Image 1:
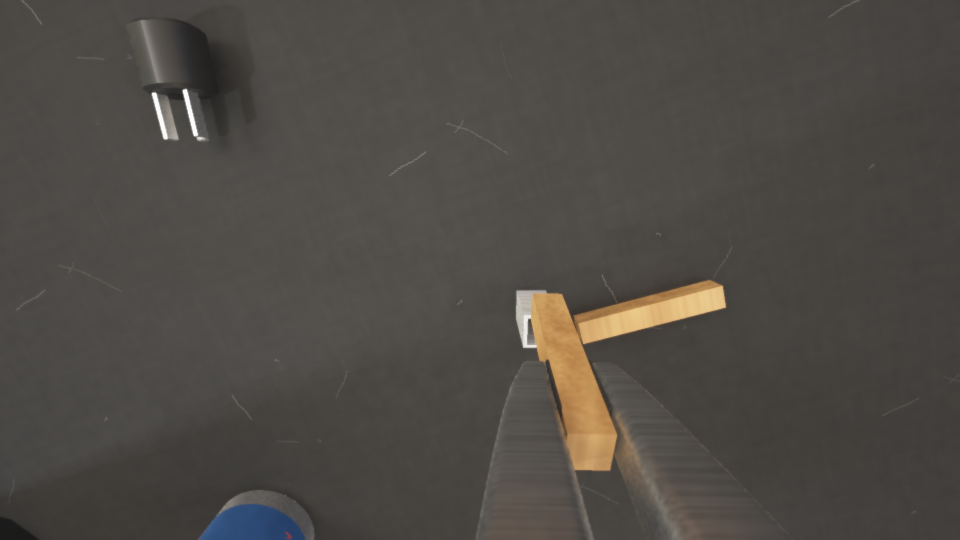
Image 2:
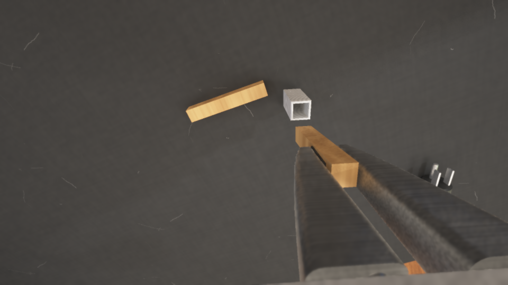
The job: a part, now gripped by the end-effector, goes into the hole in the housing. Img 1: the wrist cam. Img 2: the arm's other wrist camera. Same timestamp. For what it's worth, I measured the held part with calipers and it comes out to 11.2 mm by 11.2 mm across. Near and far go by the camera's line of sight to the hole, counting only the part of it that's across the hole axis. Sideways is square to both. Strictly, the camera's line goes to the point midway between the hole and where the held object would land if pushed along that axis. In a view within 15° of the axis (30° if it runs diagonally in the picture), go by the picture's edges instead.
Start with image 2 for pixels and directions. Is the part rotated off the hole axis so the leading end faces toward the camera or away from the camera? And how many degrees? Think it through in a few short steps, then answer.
Leading end at (303, 133)
50 mm back along its center line: (327, 158)
If it were straight, that would be at (325, 173)
The difference has a component of 11.7 px toward the camera
At about 1.54 px/mm, that's 11.7 / 1.54 = 7.6 mm
Its tail end leans asin(7.6 / 50) = 9° that way, so its leading end points away from the camera
Answer: away, 9 deg
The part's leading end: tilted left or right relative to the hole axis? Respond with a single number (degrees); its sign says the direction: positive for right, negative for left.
-6
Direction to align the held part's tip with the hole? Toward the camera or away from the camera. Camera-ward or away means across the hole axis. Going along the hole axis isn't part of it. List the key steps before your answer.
Image 2: leading end at (303, 133), hole at (300, 110)
Image 1: leading end at (546, 306), hole at (541, 331)
Let g be the gap along the axis, d the offset away from image 2's camera, and s the offset to the right in image 2
s ≈ -7.3 mm
In image 2 it looks 14.8 mm out along the axis: 0.4 g + 0.92 d + 0.05 s = 14.8
In image 1 it looks -8.5 mm out along the axis: 0.4 g - 0.91 d + 0.14 s = -8.5
Solving: g = 9.5 mm, d = 12.4 mm
Answer: toward
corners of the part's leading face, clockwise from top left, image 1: (532, 293), (561, 293), (559, 319), (530, 318)
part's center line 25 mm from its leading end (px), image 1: (556, 342)
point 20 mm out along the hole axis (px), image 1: (549, 351)
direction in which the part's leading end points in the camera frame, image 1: [0.01, -0.40, 0.92]
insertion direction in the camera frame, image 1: [0.00, -0.23, 0.97]
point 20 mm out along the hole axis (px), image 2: (307, 120)
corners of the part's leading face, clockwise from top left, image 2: (295, 126), (311, 125), (310, 140), (295, 141)
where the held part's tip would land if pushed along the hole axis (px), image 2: (300, 128)
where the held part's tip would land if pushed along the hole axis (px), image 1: (542, 299)
